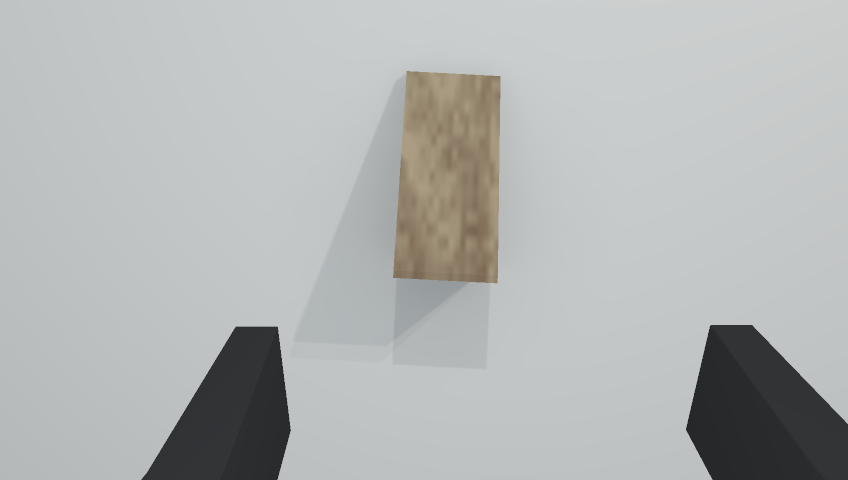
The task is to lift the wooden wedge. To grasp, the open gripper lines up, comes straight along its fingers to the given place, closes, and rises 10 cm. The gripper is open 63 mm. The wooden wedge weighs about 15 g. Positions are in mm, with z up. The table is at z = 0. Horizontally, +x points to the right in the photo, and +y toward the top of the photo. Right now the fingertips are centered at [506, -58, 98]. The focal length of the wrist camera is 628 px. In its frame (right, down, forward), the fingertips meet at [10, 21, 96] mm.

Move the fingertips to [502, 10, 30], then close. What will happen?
The fingers miss it, and close on air.

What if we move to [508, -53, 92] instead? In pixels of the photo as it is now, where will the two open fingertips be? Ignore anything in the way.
[306, 340] and [694, 339]
